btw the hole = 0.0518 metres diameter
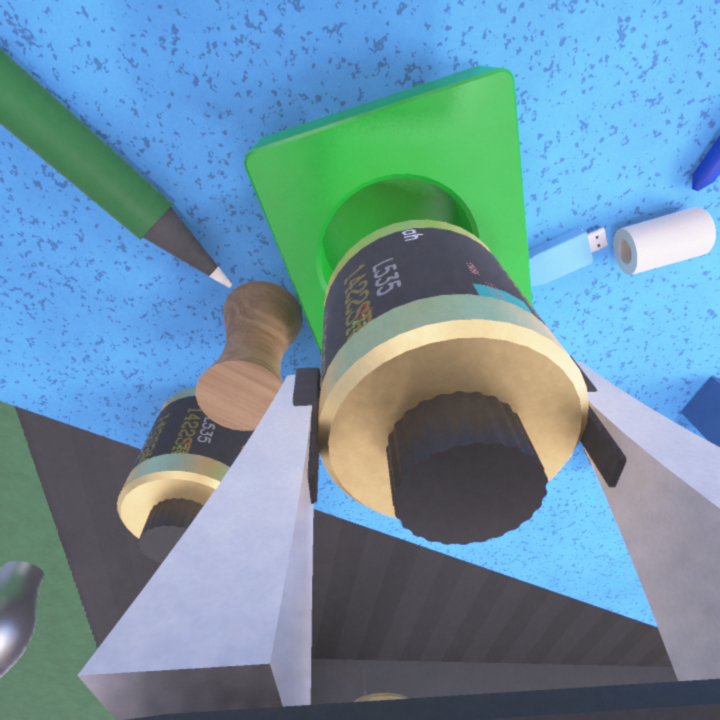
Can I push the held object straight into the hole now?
Yes. It's lined up and straight, so slide it straight in.
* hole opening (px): (398, 260)
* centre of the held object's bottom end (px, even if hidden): (413, 306)
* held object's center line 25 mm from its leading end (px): (428, 356)
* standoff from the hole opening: 32 mm
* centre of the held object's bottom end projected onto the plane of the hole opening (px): (400, 262)
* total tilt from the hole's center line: 0°
